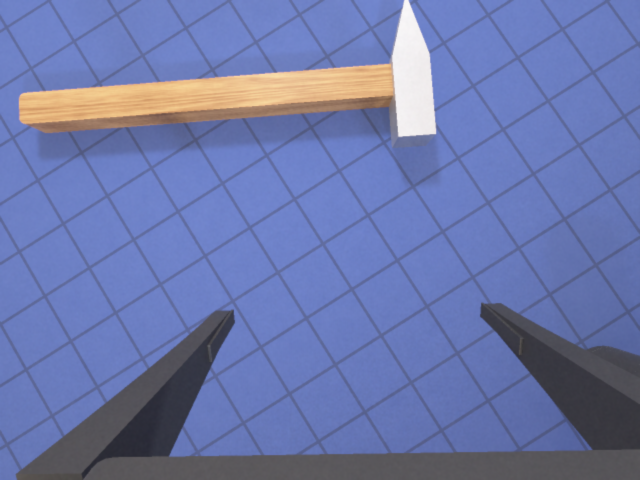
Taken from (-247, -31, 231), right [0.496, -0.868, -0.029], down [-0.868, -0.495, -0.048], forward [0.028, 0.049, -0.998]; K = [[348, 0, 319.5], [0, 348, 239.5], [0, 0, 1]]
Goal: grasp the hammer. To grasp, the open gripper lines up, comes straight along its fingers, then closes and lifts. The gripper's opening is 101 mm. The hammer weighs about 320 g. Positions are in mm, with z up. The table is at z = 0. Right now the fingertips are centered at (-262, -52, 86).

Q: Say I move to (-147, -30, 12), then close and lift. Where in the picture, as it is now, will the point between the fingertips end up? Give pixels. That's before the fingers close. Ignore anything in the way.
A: (407, 118)

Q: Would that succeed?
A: Yes.
